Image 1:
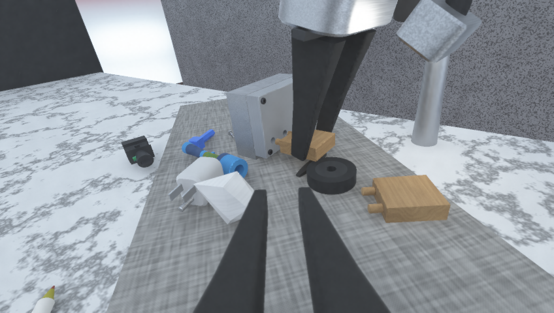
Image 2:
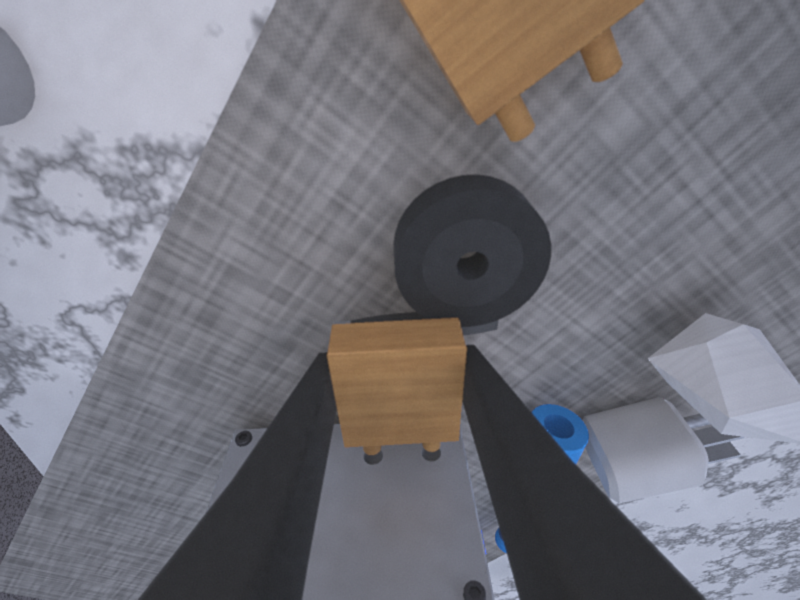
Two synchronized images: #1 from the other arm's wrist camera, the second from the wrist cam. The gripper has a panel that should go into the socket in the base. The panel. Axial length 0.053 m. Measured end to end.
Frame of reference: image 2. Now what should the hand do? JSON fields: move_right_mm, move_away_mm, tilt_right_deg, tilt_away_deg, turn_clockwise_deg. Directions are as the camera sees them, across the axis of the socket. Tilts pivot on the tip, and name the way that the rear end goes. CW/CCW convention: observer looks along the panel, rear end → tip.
{"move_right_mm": 0.0, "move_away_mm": 0.0, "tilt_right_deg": 0, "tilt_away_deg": 0, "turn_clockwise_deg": 0}
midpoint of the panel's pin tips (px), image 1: [282, 137]
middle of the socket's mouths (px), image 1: [279, 136]
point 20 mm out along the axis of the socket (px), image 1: [294, 140]
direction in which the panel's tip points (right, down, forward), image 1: [-0.80, -0.21, 0.56]
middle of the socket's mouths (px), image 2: [402, 454]
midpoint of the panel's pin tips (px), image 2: [401, 446]
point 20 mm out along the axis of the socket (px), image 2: [400, 419]
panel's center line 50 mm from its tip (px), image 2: [396, 342]
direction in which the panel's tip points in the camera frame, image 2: [0.03, 0.82, 0.58]
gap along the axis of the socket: 0.49 cm
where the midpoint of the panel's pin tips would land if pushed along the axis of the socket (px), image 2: [402, 454]
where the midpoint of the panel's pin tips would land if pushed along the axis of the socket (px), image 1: [279, 136]
